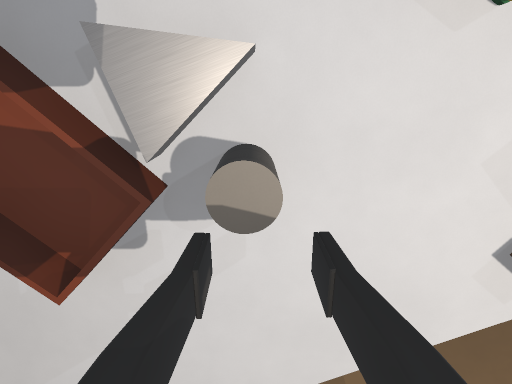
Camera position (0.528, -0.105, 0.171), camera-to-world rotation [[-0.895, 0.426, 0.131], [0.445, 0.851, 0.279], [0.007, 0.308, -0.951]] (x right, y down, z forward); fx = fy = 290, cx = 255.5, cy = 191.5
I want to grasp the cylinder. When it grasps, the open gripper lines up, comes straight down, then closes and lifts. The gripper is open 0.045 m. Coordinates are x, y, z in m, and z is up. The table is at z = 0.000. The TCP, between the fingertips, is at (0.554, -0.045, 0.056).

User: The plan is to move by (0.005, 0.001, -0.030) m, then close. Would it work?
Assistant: No.

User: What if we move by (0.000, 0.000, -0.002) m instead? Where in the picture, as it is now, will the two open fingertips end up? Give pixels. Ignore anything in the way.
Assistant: (212, 250) and (311, 249)

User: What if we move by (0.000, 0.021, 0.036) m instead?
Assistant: (226, 353) and (355, 352)
